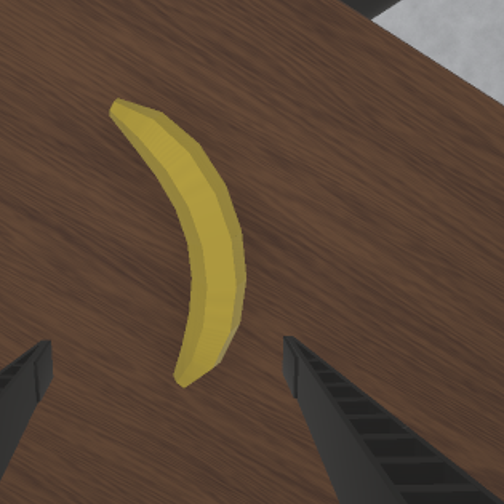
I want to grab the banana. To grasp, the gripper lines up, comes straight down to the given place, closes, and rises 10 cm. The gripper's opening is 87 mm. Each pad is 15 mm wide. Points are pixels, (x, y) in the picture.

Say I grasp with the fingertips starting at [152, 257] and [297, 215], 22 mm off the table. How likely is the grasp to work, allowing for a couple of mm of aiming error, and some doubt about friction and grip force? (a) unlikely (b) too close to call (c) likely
b
